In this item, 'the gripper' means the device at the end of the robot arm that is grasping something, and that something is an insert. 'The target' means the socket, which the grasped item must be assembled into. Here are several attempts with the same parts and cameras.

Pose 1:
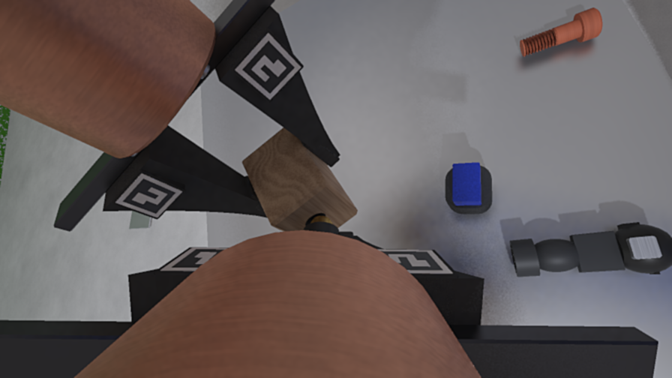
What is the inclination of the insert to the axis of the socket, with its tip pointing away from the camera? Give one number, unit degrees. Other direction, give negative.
+10.1
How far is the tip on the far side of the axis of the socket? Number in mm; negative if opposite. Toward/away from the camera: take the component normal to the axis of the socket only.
-2.6
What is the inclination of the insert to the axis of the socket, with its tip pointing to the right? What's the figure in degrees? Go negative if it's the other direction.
+26.3
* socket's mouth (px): (315, 220)
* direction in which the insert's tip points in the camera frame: [0.01, -0.76, 0.65]
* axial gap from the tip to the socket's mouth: 3.3 mm

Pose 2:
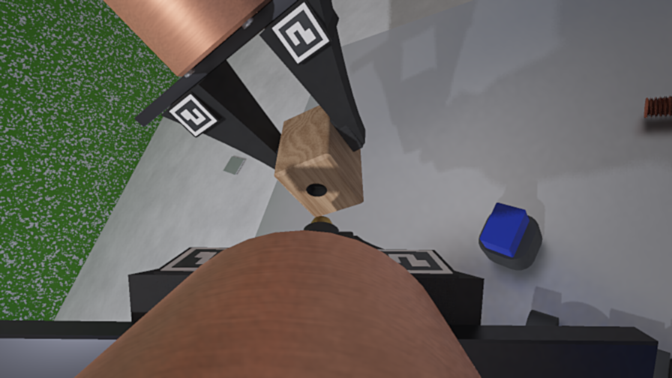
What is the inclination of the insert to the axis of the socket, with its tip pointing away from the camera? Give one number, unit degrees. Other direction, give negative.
0.0
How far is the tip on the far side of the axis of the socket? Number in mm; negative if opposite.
-2.2
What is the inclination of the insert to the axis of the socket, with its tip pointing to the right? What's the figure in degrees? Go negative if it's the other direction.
0.0
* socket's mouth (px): (316, 190)
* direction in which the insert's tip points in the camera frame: [0.01, -0.76, 0.65]
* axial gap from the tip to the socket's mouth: 19.2 mm

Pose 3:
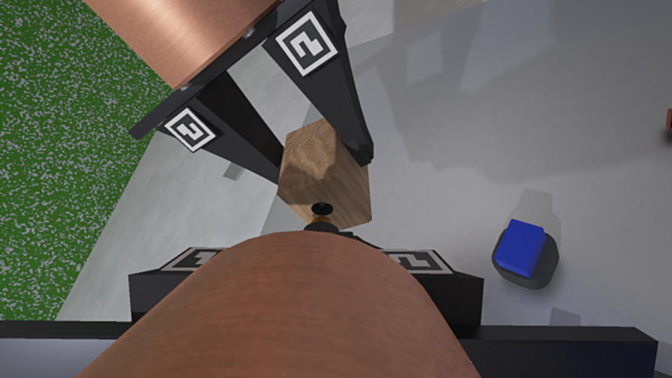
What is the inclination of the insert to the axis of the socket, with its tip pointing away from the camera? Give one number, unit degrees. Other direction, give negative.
0.0
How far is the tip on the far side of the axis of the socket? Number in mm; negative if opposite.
0.0
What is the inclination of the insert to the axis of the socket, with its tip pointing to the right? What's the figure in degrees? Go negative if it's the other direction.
0.0
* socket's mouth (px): (322, 209)
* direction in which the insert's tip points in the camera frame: [0.01, -0.76, 0.65]
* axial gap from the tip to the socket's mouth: 6.5 mm

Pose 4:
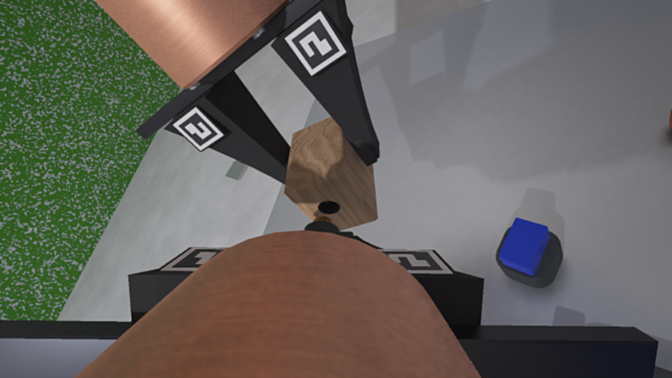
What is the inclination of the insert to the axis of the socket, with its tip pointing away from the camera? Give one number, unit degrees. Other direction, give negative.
+2.9
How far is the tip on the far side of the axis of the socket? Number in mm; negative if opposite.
+0.2
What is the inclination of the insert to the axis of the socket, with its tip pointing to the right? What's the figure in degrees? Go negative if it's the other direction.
+2.6
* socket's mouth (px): (328, 207)
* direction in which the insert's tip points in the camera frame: [0.05, -0.72, 0.69]
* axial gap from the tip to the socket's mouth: 7.6 mm

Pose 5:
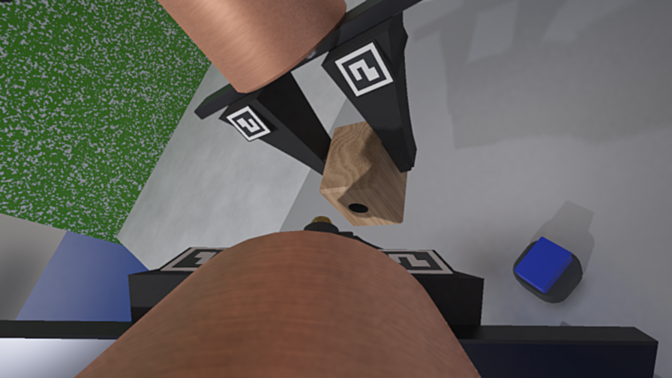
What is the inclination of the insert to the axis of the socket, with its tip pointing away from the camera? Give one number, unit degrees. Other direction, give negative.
+11.4
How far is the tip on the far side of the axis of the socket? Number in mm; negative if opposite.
-11.8
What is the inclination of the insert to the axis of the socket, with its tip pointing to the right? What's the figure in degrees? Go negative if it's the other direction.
-9.3
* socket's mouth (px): (358, 208)
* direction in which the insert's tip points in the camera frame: [0.01, -0.76, 0.65]
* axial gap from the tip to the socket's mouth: 15.6 mm

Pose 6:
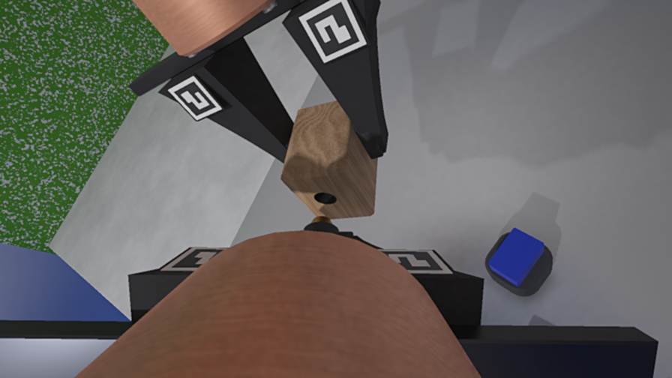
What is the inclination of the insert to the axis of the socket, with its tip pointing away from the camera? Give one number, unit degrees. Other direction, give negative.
+9.6
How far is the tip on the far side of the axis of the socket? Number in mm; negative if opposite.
+5.2
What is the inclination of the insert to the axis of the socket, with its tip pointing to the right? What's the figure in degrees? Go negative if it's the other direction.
-5.4
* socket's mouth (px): (325, 198)
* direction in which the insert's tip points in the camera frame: [0.01, -0.76, 0.65]
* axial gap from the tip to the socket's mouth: 8.4 mm

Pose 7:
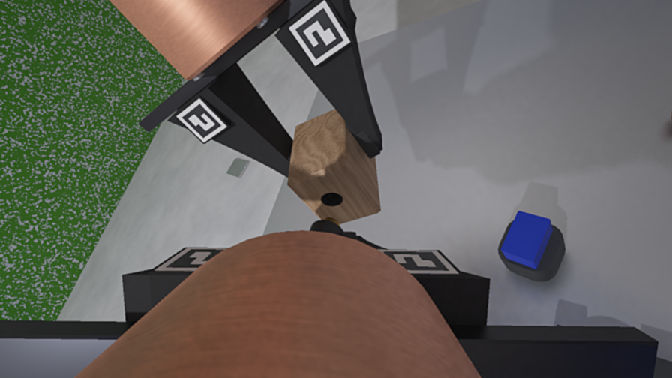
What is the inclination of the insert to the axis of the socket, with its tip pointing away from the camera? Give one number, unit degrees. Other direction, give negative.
+9.3
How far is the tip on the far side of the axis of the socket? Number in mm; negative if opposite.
+3.7
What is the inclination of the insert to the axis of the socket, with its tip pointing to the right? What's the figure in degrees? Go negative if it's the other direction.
+15.4
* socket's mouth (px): (331, 199)
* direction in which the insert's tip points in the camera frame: [0.27, -0.62, 0.74]
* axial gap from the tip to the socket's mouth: 10.6 mm

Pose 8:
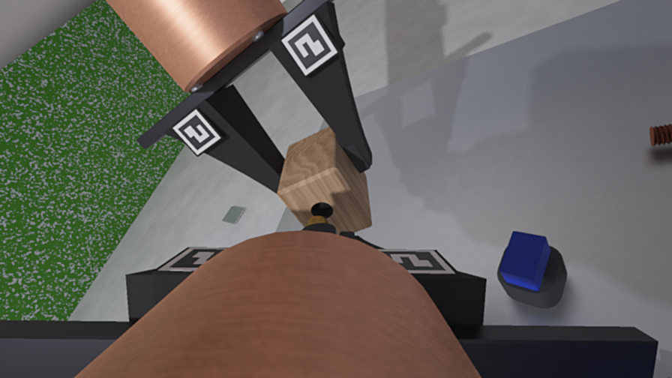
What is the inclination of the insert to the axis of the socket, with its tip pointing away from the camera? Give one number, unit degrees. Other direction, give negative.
-16.2
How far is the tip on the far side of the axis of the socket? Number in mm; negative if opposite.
-0.1
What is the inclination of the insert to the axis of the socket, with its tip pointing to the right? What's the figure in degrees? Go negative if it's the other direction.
-9.4
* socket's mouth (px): (322, 210)
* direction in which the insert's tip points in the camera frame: [-0.14, -0.81, 0.57]
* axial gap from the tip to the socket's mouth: 6.5 mm
